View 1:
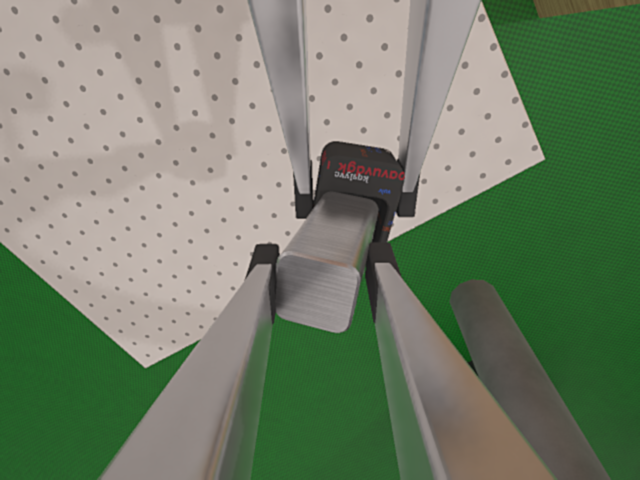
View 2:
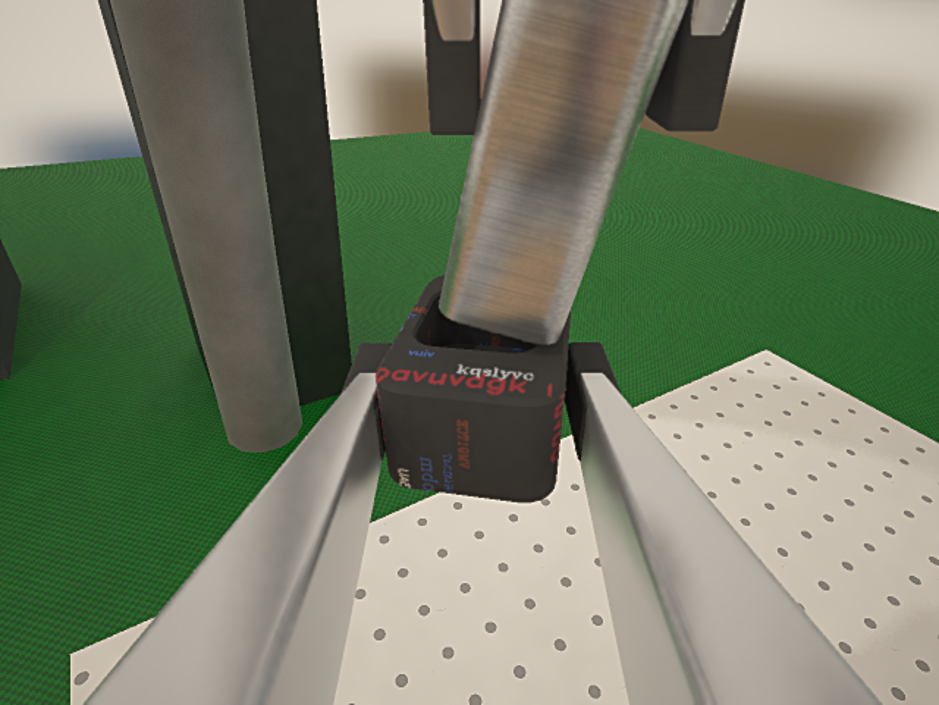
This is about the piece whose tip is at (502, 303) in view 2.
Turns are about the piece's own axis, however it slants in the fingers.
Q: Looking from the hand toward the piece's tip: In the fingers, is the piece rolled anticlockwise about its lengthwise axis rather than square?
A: No
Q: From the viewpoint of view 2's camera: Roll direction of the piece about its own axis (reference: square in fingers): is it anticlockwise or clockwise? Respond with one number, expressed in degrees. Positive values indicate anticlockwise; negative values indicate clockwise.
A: -8
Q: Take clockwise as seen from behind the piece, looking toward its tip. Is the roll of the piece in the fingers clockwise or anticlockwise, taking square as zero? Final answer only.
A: Clockwise
